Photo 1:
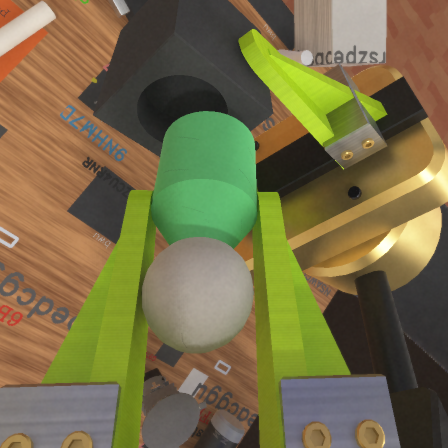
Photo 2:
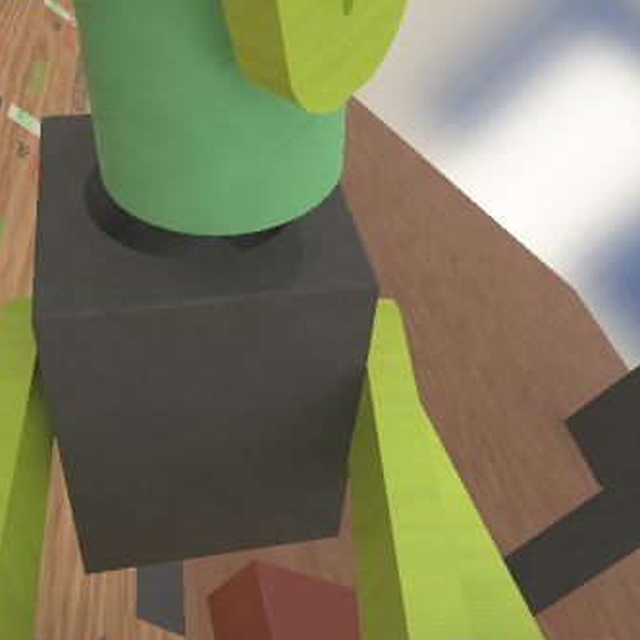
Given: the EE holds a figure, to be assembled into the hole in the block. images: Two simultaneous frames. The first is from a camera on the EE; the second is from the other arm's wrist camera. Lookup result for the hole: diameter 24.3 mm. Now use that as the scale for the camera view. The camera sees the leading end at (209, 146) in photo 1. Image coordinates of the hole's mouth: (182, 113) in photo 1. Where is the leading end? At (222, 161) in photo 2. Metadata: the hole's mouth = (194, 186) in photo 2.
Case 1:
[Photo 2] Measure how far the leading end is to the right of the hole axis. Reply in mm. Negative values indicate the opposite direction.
3.0
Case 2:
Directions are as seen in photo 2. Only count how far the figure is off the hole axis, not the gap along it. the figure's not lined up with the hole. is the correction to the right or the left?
to the left
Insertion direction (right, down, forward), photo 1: [-0.06, -0.68, 0.73]
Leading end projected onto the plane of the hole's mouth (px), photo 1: (209, 124)
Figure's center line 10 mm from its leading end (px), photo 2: (218, 72)
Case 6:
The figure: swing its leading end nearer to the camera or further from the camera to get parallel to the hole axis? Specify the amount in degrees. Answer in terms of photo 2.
Further, 1°
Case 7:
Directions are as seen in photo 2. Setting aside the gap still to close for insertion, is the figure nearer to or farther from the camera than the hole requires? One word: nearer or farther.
nearer
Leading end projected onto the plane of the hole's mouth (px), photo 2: (222, 229)
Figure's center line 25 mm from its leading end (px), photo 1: (203, 222)
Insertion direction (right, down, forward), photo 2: [-0.05, 0.76, 0.65]
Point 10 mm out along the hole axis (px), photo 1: (180, 137)
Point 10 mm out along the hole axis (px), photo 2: (192, 111)
